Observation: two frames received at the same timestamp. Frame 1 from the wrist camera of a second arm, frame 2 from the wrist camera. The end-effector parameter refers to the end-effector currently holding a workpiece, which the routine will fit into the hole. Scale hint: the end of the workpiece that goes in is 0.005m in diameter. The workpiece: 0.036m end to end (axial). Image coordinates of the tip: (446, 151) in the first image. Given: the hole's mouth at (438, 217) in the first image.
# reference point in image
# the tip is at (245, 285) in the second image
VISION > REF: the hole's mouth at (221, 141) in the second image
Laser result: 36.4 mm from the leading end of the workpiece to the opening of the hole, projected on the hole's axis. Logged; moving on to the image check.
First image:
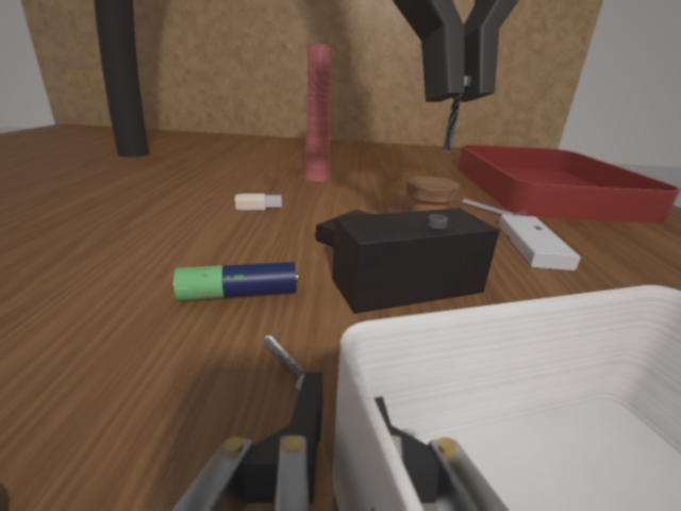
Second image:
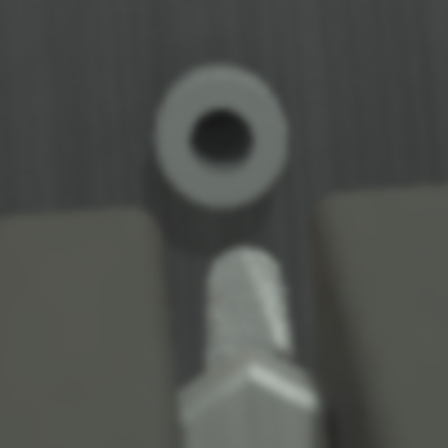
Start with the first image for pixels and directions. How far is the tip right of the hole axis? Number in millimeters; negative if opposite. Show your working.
Tip at (446, 151), hole at (438, 217)
Gap along the axis ≈ 36.4 mm
Pushed straight in, it lands at (435, 215)
Its miss has a component of 3.1 px left
Scale that way ≈ 1.8 px/mm
Offset = 3.1 / 1.8 = 1.7 mm
Final answer: -1.7
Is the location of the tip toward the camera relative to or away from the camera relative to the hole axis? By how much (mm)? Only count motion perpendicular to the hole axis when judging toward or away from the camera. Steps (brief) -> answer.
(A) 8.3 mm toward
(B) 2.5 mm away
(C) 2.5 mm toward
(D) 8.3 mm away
Tip at (446, 151), hole at (438, 217)
Gap along the axis ≈ 36.4 mm
Pushed straight in, it lands at (435, 215)
Its miss has a component of 1.4 px away from the camera
Scale that way ≈ 0.57 px/mm
Offset = 1.4 / 0.57 = 2.5 mm
Final answer: B
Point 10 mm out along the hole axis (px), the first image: (441, 200)
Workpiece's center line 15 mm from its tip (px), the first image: (452, 121)
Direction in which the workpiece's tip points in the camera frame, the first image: [-0.08, 0.89, 0.44]
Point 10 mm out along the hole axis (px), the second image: (226, 163)
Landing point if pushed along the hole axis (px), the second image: (224, 178)
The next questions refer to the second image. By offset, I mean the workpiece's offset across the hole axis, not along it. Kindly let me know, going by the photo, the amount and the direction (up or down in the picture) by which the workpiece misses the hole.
Down, 3.0 mm
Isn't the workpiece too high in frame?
No
